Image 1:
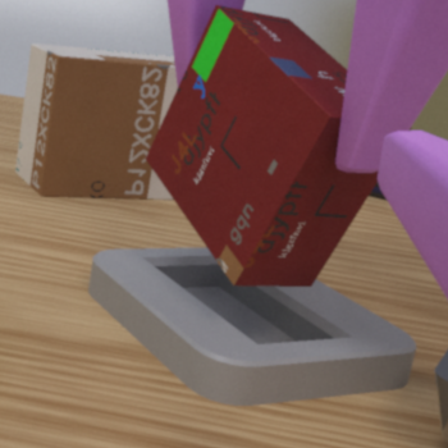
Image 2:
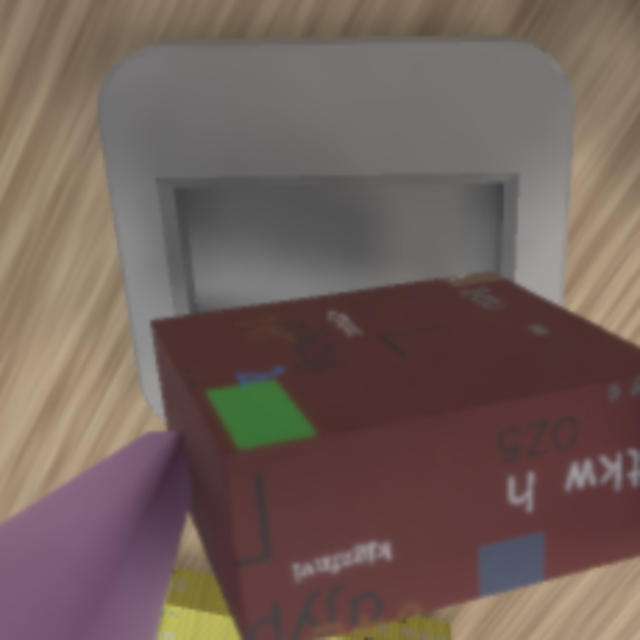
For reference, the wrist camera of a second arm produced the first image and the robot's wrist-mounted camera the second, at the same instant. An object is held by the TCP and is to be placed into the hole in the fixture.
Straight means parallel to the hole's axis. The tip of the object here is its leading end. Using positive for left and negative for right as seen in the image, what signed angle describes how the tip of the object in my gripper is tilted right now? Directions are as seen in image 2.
19°
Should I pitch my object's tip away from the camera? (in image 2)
No.
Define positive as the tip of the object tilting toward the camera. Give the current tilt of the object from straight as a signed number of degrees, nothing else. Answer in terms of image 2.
-7
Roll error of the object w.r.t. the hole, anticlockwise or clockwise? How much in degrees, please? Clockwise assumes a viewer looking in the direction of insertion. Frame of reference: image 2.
Anticlockwise, 1°
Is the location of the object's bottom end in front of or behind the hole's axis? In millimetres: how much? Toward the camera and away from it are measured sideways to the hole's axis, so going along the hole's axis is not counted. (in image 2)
Behind, 8.8 mm
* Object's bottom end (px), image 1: [222, 219]
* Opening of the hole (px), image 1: [239, 294]
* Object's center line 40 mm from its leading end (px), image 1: [297, 80]
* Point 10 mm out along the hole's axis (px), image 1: [246, 257]
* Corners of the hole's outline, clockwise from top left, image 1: [151, 259], [223, 257], [341, 334], [259, 340]
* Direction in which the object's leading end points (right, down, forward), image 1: [-0.31, 0.81, 0.50]
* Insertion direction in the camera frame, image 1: [-0.13, 0.96, 0.24]
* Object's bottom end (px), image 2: [335, 371]
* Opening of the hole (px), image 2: [342, 266]
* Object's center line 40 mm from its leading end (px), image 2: [451, 488]
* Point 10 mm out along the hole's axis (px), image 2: [340, 287]
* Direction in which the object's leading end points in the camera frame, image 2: [-0.37, -0.37, 0.85]
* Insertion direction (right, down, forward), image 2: [-0.03, -0.47, 0.88]
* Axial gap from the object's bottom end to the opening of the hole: 19.8 mm
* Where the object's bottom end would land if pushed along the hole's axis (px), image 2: [341, 320]
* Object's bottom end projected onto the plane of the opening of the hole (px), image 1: [209, 294]
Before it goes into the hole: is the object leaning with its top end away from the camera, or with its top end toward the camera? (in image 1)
toward
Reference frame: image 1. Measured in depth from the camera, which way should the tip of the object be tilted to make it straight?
Toward the camera
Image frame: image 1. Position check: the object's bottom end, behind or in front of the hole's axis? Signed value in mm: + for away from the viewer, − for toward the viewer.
-4.9
